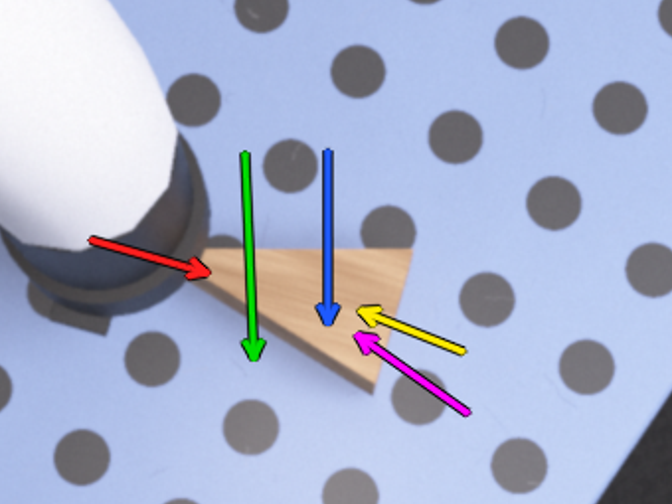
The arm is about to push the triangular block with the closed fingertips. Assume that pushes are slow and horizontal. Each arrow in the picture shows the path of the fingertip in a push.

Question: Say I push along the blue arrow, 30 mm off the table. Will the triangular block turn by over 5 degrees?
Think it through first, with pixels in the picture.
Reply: The push goes from (327, 151) to (327, 322).
In the picture, it goes mostly down.
The center of mass is at (316, 303). Projected to the push's height, it's at (316, 297).
The push's line passes right of the center of mass.
Pushing down, right of the center of mass, turns it clockwise.
Answer: Yes.
